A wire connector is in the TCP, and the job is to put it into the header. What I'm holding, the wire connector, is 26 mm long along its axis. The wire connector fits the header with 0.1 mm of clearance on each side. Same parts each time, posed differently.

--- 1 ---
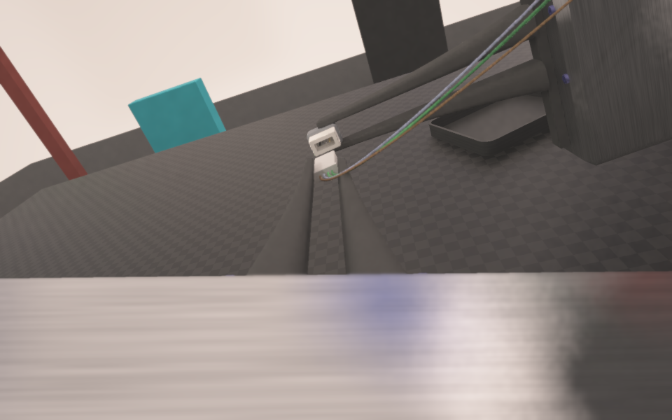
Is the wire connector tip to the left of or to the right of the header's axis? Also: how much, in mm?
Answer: 1 mm right
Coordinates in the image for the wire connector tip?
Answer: [325, 158]
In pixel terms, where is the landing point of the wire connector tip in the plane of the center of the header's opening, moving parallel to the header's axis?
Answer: [325, 150]

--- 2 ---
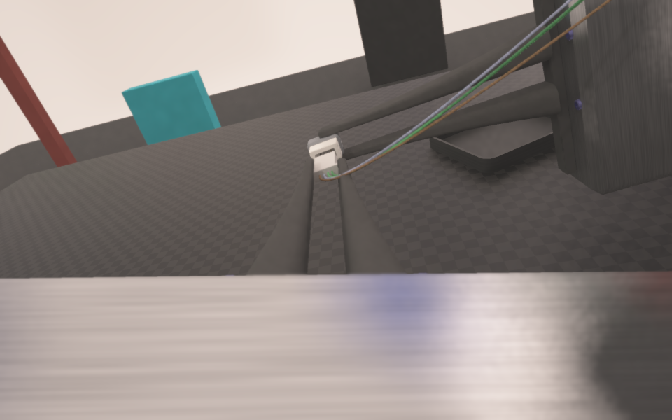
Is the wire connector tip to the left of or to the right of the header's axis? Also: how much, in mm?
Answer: 0 mm
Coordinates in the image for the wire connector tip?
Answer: [325, 158]
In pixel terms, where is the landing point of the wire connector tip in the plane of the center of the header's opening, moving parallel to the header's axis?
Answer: [325, 155]
